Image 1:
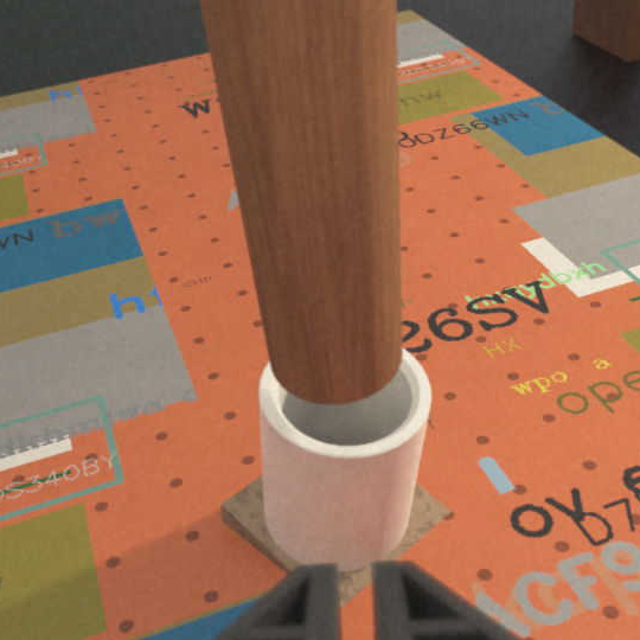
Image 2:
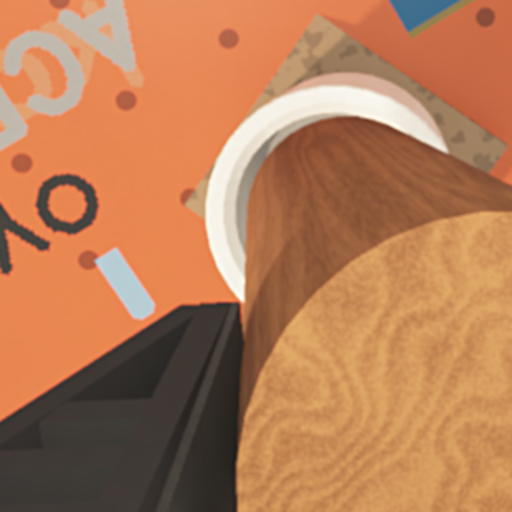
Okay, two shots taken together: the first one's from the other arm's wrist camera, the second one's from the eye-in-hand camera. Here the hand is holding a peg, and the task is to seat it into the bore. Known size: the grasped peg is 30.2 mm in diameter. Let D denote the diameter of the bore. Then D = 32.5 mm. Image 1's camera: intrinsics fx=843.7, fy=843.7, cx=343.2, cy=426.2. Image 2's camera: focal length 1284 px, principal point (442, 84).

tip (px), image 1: (336, 354)
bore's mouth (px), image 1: (345, 388)
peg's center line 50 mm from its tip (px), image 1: (315, 161)
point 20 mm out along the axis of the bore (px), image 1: (349, 327)
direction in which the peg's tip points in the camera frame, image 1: [0.07, 0.63, 0.77]
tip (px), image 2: (347, 215)
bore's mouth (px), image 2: (334, 213)
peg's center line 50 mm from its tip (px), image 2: (379, 269)
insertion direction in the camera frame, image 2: [-0.04, -0.05, 1.00]
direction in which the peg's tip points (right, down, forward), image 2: [-0.15, -0.02, 0.99]
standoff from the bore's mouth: 12.6 mm
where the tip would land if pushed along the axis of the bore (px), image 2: (350, 203)
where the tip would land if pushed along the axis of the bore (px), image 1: (333, 391)
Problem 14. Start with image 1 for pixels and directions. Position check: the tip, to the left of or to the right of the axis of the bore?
left
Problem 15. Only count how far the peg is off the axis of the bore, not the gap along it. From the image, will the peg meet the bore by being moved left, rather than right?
No
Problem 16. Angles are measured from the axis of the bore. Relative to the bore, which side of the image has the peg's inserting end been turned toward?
Right
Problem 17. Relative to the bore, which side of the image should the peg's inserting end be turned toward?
Left
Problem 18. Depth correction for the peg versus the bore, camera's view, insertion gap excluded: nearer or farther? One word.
farther
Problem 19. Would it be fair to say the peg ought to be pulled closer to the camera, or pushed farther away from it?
pushed
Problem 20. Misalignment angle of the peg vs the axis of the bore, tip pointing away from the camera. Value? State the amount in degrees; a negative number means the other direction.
1
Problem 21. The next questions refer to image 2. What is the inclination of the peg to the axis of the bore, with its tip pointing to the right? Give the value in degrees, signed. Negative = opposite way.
-6
